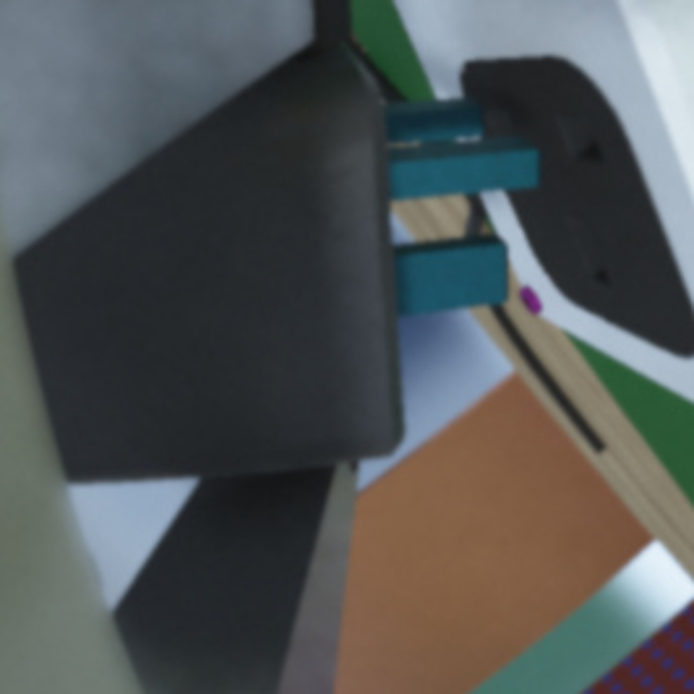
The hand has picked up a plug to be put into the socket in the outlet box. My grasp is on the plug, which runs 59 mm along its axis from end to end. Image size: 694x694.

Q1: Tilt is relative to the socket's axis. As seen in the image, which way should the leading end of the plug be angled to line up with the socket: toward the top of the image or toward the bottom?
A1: top
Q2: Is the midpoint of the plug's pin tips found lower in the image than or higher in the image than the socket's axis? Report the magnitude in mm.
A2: 2.8 mm higher
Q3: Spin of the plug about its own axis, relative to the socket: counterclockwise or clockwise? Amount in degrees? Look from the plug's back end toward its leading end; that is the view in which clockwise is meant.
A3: 8° clockwise
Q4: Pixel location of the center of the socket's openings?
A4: [566, 201]
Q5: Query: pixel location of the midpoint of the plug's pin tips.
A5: [504, 210]
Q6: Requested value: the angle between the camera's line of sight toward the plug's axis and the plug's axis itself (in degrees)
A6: 74
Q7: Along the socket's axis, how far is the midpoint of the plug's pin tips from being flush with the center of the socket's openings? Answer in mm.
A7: 8.0 mm
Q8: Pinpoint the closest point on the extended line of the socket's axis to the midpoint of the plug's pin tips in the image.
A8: [513, 231]
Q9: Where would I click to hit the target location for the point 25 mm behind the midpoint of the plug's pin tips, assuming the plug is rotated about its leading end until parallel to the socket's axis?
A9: [323, 309]
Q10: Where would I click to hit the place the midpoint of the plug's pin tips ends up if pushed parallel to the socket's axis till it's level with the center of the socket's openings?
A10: [557, 180]
